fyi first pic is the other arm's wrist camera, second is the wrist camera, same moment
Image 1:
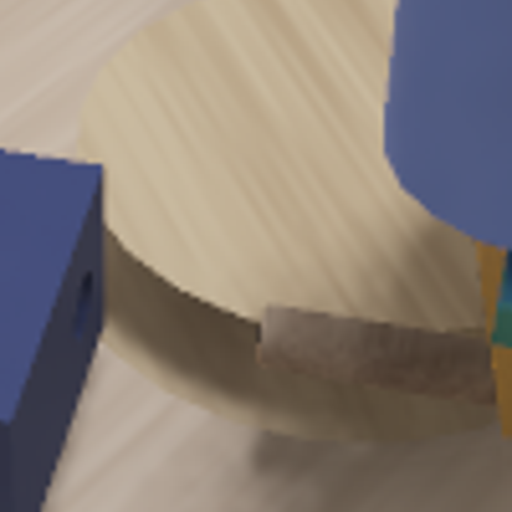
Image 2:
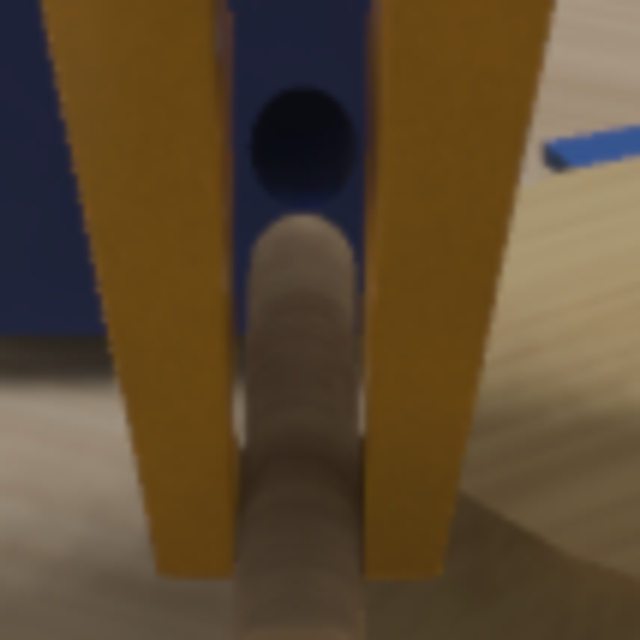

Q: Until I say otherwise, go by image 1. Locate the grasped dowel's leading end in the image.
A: [261, 334]
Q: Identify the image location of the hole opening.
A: [83, 305]
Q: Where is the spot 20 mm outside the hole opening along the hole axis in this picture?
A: [229, 329]
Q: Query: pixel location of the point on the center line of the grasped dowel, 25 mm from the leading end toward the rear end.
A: [449, 366]
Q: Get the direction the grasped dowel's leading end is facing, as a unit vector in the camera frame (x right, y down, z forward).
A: [-0.98, -0.17, 0.14]
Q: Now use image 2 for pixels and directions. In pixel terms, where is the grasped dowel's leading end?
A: [302, 271]
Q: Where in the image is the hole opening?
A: [303, 149]
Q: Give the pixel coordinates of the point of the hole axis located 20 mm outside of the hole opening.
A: [302, 248]
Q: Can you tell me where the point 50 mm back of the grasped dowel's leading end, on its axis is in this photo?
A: [297, 619]
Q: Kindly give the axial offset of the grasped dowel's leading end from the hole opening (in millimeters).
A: 24 mm
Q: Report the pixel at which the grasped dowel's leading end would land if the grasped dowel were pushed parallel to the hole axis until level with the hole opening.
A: [303, 148]
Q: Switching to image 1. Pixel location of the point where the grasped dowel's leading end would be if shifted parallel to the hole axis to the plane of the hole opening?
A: [83, 305]
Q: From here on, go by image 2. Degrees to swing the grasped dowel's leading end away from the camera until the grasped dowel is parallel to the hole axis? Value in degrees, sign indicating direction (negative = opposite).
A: +0.1
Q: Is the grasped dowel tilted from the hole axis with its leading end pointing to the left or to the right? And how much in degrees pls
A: Right, 0.2°
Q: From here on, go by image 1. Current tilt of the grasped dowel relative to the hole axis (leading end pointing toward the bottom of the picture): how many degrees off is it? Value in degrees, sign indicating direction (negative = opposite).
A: -0.2
